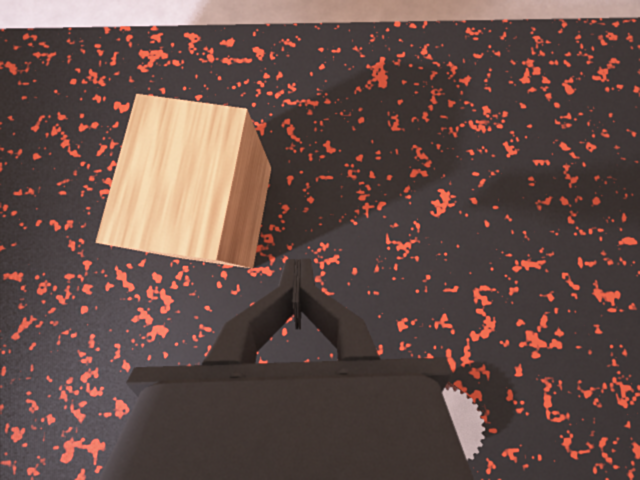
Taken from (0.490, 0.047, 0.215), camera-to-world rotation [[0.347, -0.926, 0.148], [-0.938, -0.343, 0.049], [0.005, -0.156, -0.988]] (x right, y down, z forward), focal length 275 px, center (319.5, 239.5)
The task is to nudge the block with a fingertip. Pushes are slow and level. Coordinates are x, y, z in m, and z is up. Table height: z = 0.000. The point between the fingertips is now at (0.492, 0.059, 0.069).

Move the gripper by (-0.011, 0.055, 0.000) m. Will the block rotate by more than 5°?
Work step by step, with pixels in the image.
The push goes from (299, 272) to (194, 255).
In the image, it goes mostly left.
The center of mass is at (204, 196). Projected to the push's height, it's at (182, 179).
The push's line passes below the center of mass.
Pushing left, below the center of mass, turns it clockwise.
Answer: Yes
